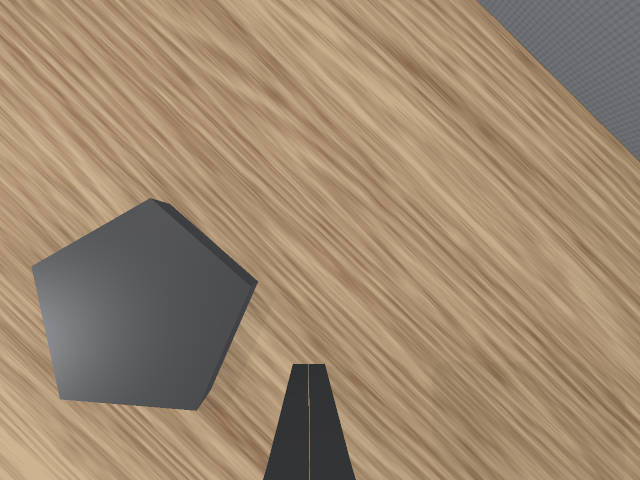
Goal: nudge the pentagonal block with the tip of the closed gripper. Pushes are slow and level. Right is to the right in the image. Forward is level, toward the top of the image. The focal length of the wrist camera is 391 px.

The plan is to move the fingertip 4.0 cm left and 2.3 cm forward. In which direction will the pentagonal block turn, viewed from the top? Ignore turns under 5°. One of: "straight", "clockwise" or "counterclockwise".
counterclockwise

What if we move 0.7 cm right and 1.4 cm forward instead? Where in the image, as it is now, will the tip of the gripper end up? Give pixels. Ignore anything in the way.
(326, 336)

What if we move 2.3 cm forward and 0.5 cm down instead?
(308, 312)
